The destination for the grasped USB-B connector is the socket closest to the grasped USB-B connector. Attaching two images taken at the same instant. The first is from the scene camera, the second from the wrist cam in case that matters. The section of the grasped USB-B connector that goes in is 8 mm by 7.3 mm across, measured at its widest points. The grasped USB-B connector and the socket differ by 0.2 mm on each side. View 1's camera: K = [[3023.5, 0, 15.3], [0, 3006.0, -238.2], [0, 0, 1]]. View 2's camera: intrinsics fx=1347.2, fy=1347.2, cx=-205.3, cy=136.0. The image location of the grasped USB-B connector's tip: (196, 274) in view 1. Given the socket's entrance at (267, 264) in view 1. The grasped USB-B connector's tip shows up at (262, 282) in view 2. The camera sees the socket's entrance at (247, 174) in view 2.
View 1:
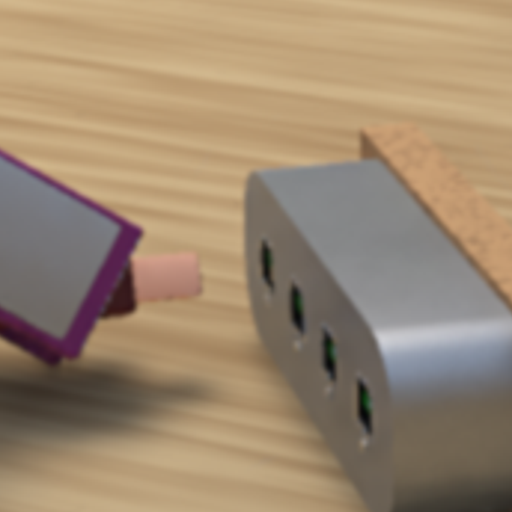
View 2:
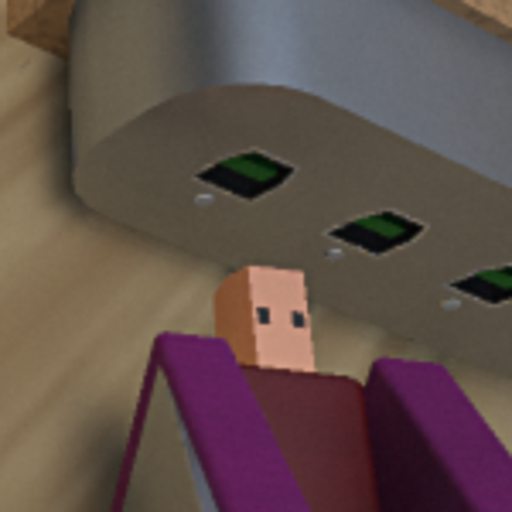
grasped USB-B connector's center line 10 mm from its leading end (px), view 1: (138, 280)
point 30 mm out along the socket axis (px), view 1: (96, 280)
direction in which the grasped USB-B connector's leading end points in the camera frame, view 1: [0.99, -0.07, 0.15]
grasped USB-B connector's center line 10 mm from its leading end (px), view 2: (271, 372)
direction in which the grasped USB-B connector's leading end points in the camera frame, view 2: [0.09, -0.84, 0.54]
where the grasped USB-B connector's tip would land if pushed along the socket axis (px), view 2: (251, 178)
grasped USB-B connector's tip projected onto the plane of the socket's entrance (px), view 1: (268, 267)

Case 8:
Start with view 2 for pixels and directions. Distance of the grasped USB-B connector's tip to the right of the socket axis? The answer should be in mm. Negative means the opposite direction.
0.3

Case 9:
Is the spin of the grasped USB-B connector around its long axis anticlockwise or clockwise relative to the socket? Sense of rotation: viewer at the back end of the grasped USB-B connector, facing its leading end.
anticlockwise

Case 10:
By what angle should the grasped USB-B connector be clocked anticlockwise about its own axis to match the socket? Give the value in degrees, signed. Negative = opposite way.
-25

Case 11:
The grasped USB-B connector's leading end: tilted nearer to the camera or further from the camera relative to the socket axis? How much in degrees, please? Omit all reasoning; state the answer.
0°
